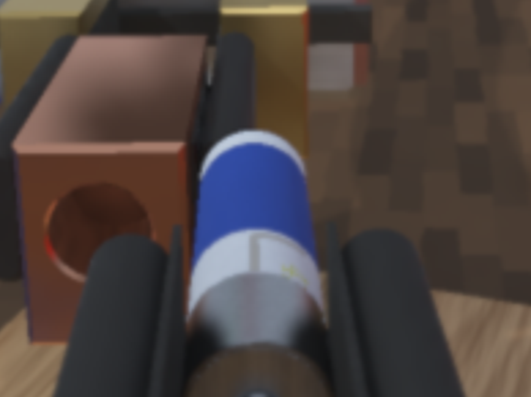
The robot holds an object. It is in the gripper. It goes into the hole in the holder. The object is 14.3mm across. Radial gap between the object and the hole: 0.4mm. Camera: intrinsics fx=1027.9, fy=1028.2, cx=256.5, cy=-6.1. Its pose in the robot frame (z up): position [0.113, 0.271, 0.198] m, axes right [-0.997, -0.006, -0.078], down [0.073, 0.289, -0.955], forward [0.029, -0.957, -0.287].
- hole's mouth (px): (99, 234)
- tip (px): (253, 178)
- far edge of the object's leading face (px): (243, 225)
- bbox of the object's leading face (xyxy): [201, 130, 304, 225]
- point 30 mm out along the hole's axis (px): (58, 356)
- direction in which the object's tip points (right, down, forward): [-0.01, -0.25, 0.97]
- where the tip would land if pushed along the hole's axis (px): (253, 167)

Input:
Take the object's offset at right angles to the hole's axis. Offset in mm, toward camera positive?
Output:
14.6 mm

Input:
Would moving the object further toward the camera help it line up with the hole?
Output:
No

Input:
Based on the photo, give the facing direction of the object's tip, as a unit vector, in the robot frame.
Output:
[0.02, -1.00, -0.04]

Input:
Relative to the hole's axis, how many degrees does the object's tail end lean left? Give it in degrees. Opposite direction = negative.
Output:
-1

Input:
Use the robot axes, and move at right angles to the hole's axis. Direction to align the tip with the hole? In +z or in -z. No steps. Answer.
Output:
-z

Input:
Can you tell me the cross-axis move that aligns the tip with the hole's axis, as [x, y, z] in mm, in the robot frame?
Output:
[23.0, 0.4, -8.6]

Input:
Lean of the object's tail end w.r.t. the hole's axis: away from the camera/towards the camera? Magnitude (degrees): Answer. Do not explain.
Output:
0 deg

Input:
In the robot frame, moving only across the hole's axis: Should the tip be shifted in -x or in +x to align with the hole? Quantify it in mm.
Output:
+x, 23.0 mm
